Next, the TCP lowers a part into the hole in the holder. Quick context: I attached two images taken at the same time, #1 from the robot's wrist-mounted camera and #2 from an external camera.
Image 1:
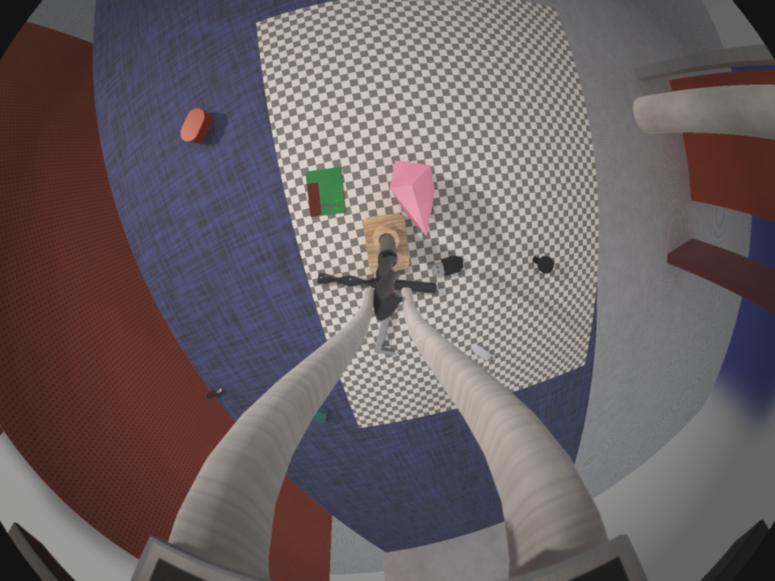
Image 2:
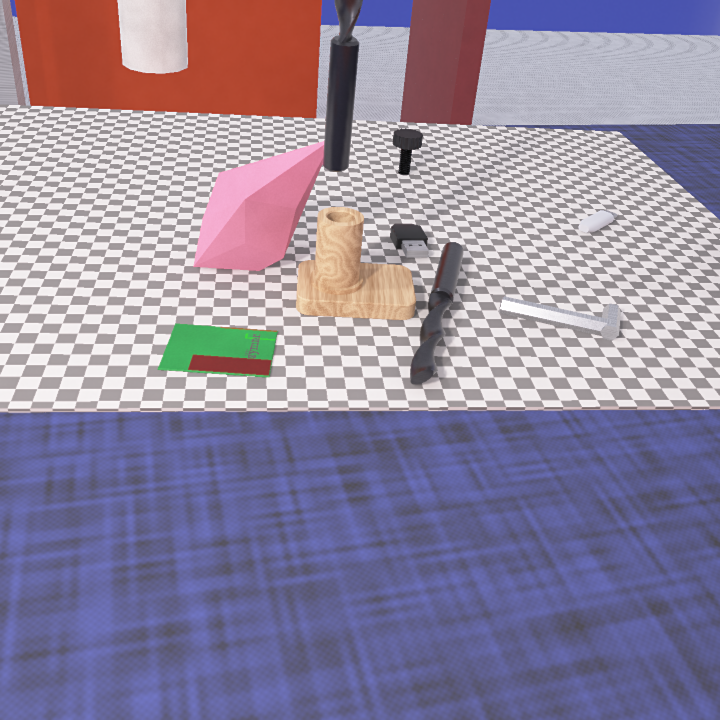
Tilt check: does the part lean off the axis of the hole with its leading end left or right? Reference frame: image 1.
right
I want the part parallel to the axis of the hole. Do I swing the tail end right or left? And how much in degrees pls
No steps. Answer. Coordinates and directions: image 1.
right, 4.1 deg
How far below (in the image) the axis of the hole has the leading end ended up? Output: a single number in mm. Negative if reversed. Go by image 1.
-3.8
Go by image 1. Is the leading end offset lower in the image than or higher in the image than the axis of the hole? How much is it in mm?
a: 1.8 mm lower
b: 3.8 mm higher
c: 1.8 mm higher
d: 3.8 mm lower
b
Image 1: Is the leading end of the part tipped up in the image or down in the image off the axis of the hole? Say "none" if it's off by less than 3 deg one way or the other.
none
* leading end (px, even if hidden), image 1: [387, 241]
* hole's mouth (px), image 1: [386, 240]
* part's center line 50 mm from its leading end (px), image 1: [387, 257]
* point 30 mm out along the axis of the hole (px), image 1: [389, 247]
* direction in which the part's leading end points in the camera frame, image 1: [0.00, -0.36, 0.93]
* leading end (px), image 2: [335, 167]
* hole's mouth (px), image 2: [340, 216]
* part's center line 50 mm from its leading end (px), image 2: [344, 51]
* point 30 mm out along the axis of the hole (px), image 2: [345, 152]
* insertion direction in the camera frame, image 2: [-0.08, 0.83, 0.55]
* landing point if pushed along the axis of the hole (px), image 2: [332, 216]
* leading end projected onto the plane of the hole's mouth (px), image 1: [385, 236]
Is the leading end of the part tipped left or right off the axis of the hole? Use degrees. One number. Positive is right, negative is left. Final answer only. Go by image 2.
-0.6
